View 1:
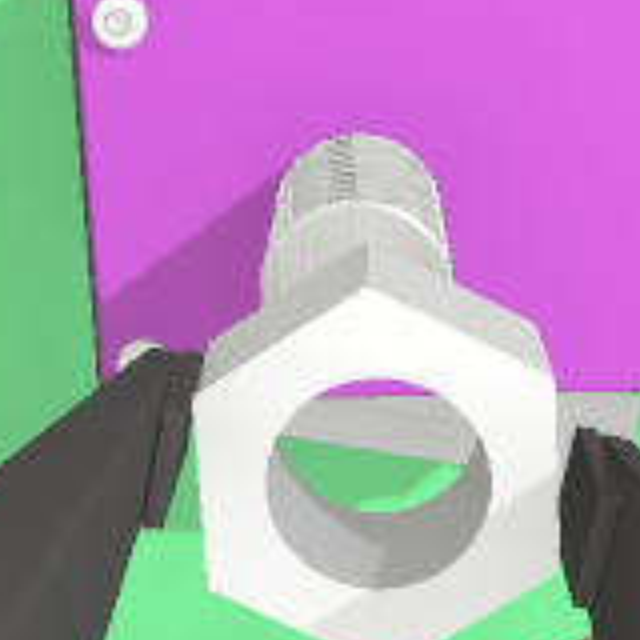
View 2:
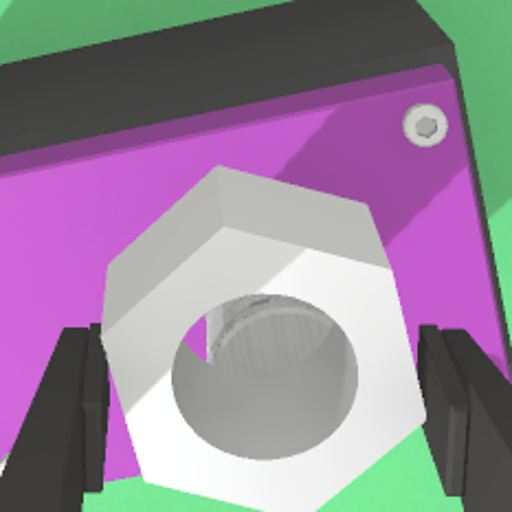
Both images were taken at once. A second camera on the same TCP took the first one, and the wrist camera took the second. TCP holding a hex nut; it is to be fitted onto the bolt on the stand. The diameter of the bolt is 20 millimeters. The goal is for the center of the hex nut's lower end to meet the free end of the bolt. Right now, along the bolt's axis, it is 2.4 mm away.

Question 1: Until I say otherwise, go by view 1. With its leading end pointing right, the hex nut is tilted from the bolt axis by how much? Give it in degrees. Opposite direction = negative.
0.2

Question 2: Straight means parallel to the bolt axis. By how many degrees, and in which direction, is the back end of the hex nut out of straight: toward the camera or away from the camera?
2.8°, toward the camera

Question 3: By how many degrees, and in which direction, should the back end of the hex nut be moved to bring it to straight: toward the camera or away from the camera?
2.8°, away from the camera

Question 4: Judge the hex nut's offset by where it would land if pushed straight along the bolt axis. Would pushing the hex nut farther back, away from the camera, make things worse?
Yes

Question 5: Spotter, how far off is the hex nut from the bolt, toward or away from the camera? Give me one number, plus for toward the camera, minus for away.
-12 mm

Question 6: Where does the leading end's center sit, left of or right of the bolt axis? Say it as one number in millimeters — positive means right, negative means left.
2

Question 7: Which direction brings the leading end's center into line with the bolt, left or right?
left

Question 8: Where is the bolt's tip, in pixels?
(358, 294)

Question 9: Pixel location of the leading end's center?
(377, 419)

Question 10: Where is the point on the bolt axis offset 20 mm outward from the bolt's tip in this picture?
(356, 367)

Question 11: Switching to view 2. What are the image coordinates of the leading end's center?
(254, 301)

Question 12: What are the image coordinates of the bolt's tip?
(286, 380)

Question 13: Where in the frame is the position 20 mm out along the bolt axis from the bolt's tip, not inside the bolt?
(301, 473)

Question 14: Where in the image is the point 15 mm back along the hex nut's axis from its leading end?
(263, 368)

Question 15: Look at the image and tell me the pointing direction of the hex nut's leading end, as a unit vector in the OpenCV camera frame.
[0.02, -0.24, 0.97]

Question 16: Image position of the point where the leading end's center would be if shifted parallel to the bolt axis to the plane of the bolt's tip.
(253, 292)

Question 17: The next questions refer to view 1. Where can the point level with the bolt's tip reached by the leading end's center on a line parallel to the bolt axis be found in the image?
(377, 409)

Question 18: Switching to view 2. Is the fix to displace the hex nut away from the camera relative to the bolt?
Yes
